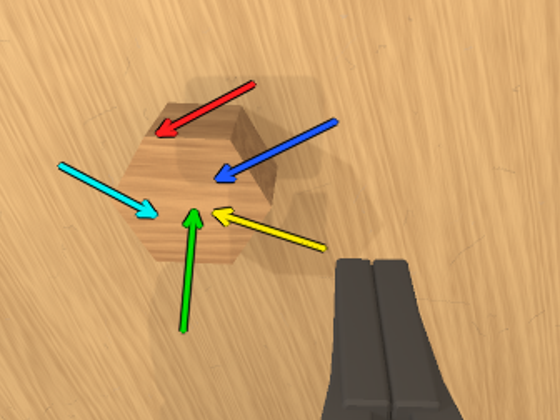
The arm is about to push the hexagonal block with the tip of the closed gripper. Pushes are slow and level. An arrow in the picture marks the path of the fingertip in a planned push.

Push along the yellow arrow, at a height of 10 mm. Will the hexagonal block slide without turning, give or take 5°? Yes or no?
No
